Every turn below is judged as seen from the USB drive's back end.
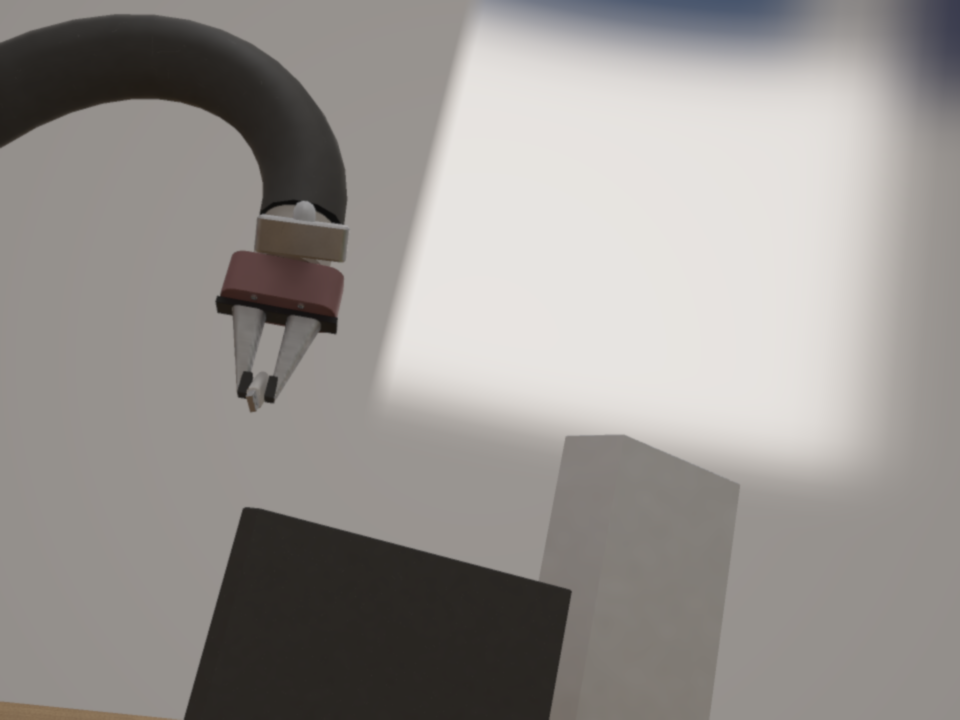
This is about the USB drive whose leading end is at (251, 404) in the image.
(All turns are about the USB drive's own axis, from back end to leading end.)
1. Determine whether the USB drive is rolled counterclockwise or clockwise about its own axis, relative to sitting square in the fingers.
clockwise
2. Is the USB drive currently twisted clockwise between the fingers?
yes
